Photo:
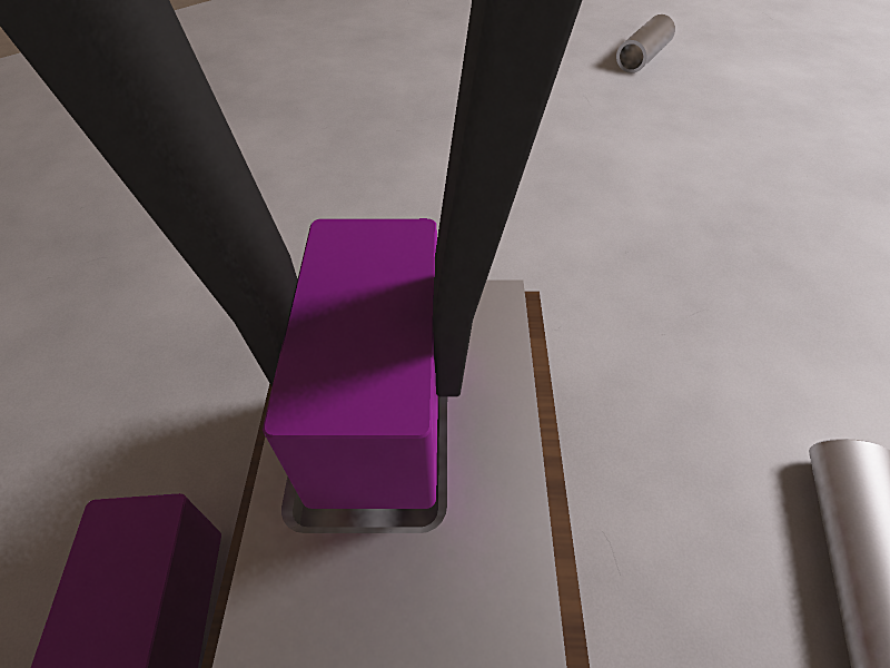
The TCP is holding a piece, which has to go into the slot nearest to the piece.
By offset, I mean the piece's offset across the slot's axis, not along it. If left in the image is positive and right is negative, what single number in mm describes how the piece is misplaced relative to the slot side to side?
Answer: -1.5 mm
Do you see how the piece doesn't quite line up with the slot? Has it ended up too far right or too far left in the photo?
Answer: It's ended up too far right.
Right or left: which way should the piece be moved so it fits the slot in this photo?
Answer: left
